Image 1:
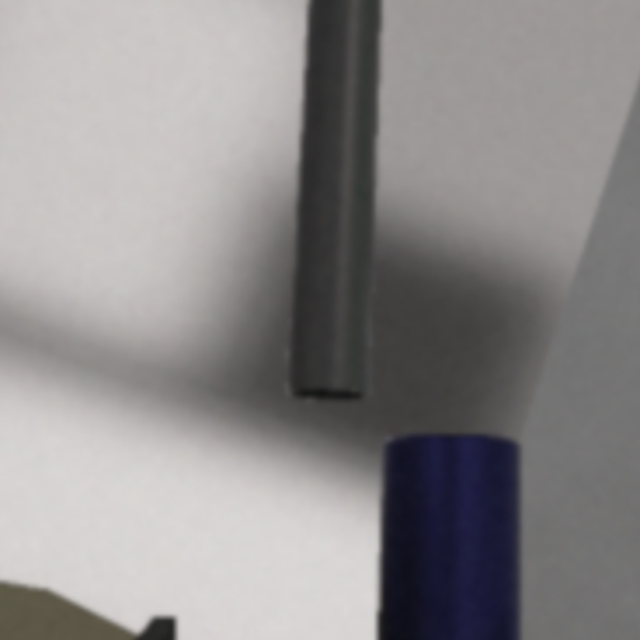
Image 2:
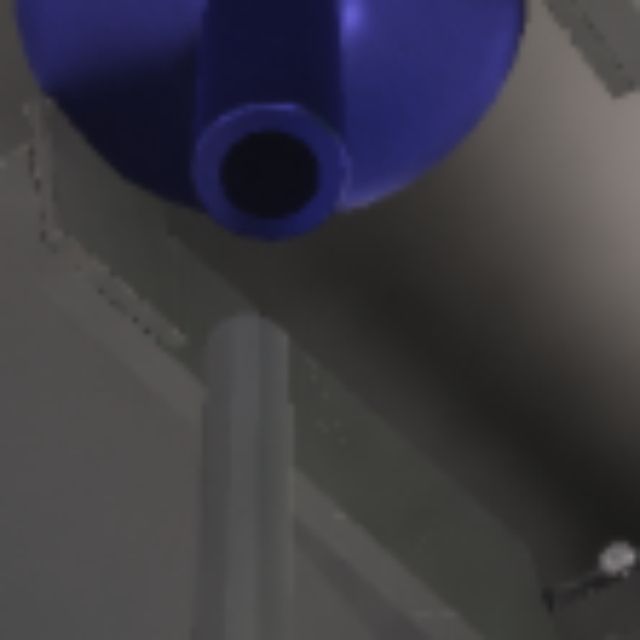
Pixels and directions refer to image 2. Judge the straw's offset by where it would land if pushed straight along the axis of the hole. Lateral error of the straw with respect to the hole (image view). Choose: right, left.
Left
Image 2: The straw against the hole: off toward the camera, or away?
away
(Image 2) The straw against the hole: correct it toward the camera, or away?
toward the camera
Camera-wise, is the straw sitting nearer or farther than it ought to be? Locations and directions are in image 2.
farther
